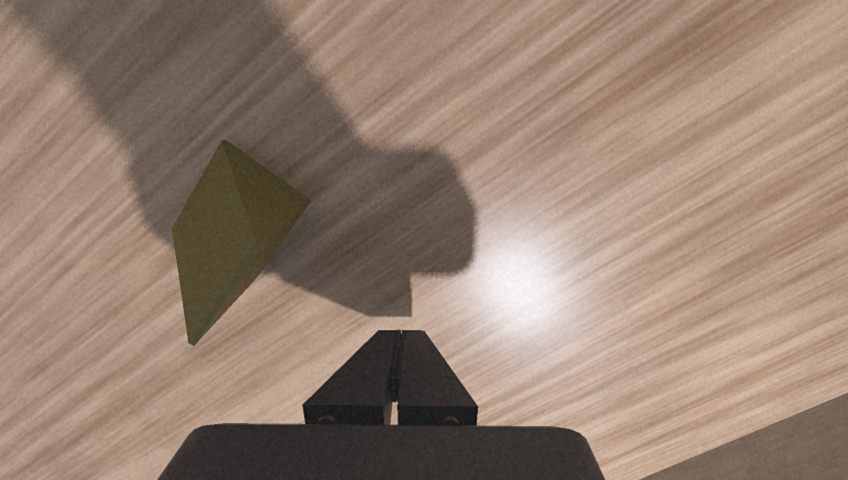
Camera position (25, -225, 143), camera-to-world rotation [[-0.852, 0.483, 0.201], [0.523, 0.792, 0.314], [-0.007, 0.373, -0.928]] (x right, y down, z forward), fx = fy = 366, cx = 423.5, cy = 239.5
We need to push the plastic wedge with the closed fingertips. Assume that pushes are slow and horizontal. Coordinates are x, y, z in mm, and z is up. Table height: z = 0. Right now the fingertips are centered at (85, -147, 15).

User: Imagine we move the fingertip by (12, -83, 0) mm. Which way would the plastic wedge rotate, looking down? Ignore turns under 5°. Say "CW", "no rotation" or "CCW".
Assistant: CCW
